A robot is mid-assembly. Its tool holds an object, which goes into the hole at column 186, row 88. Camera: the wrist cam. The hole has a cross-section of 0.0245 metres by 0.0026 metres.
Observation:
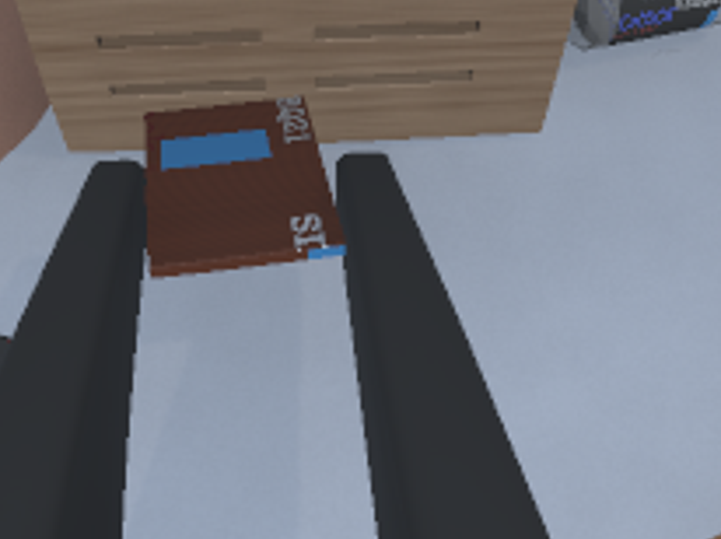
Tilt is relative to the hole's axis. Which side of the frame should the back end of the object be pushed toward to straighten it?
Left
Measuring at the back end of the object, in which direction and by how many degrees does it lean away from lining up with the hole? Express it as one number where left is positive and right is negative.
-5.5°
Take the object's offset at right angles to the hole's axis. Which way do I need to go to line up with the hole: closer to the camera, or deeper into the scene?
Deeper into the scene.
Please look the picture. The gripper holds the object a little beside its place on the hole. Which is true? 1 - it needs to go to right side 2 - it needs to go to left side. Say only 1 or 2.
2
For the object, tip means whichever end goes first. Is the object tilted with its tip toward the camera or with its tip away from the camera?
It's tilted 14.4° with its tip away from the camera.
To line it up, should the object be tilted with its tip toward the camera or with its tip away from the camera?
Tilt it 14.4° with its tip toward the camera.
